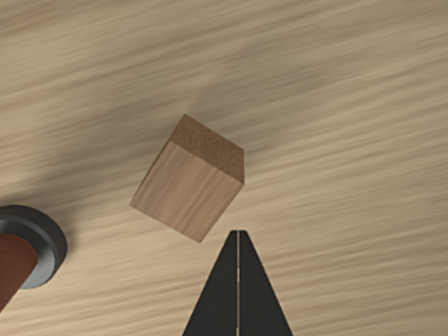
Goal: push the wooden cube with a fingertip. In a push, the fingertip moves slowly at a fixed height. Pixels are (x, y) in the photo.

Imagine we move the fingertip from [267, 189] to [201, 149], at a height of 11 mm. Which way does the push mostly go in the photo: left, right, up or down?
left

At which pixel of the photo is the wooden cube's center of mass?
[191, 174]

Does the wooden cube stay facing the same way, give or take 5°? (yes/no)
no
